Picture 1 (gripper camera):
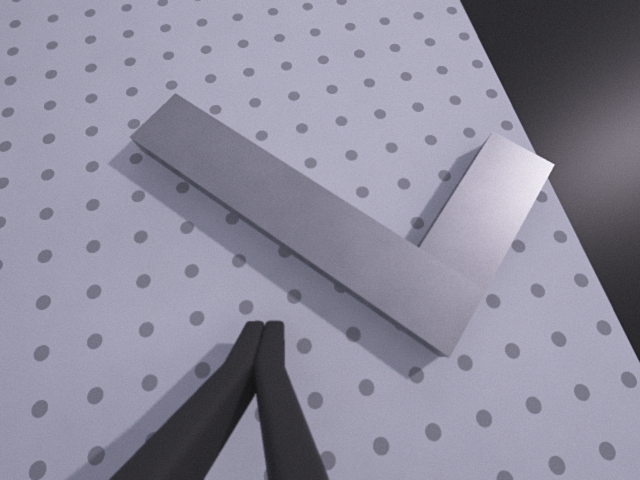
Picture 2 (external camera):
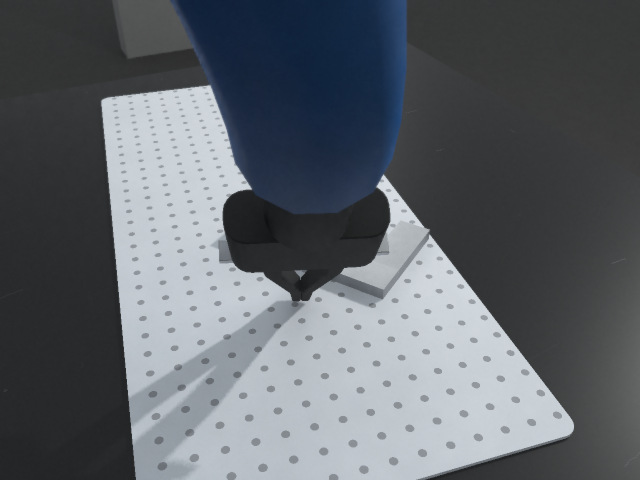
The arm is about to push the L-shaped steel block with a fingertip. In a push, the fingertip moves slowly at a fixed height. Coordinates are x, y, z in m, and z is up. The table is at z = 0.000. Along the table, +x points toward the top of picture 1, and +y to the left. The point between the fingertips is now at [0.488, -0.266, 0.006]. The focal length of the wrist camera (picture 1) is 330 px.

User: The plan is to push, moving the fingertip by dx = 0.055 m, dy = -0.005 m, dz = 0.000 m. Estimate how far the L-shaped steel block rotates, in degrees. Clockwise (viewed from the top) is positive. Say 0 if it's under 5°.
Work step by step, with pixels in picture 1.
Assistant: The push goes from [265, 337] to [283, 198].
In picture 1, it goes mostly up.
The center of mass is at [351, 212].
The push's line passes left of the center of mass.
Pushing up, left of the center of mass, turns it clockwise.
Answer: 18

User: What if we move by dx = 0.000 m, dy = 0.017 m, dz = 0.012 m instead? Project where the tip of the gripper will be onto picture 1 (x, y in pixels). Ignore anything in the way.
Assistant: [206, 336]

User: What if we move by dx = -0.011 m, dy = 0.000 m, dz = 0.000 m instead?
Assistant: [263, 369]
